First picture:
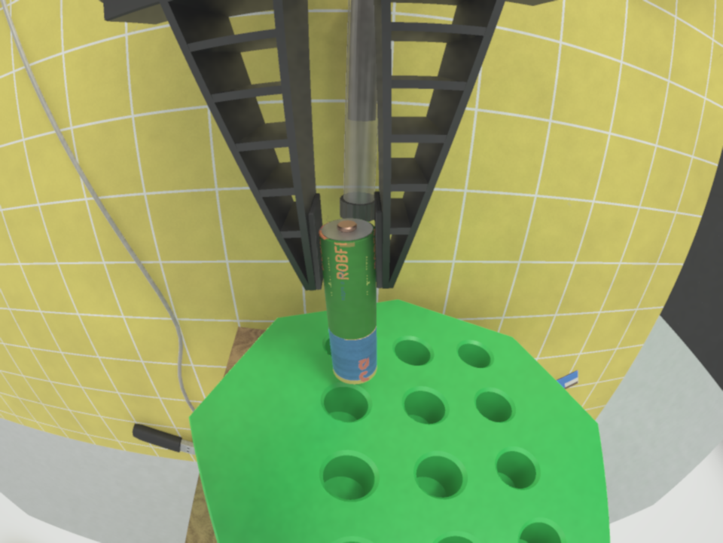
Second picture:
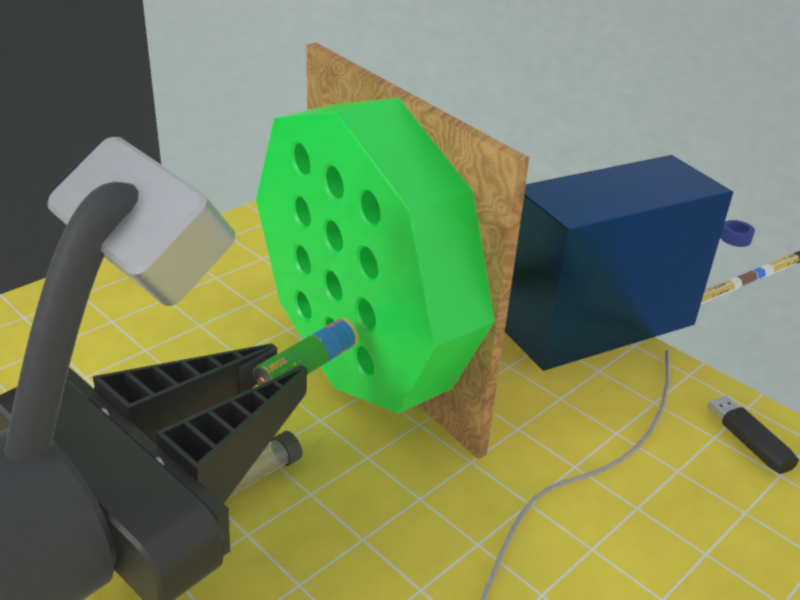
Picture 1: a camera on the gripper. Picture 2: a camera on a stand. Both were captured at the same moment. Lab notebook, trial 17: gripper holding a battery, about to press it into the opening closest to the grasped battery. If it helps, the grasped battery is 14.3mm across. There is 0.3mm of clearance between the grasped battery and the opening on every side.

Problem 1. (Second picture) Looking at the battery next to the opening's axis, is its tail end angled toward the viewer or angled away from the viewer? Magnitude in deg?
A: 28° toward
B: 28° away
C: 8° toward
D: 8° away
C

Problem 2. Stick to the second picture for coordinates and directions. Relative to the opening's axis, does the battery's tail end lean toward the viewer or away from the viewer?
toward

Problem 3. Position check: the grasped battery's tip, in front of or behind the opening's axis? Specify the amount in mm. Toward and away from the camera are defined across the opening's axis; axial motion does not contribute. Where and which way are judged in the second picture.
behind, 6.4 mm

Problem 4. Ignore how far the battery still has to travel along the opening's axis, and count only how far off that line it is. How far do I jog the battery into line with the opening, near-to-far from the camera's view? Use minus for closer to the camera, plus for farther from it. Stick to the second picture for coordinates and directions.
-6.4 mm

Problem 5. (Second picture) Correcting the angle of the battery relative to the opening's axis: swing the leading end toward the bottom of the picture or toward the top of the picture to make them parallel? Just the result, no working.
down
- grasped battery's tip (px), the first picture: (355, 368)
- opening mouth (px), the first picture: (346, 401)
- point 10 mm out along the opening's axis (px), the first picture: (351, 381)
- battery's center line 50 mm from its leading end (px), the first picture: (347, 228)
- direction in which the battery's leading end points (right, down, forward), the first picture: [0.03, 0.85, 0.53]
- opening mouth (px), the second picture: (365, 314)
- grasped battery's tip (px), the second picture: (347, 331)
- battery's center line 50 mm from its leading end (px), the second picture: (263, 381)
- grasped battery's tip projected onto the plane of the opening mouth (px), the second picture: (362, 325)
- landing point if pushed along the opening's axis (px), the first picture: (351, 384)

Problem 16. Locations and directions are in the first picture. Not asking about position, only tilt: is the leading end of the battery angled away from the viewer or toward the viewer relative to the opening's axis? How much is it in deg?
away, 2°

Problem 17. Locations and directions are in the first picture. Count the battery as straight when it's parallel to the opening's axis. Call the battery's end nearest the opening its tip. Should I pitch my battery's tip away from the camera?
No.
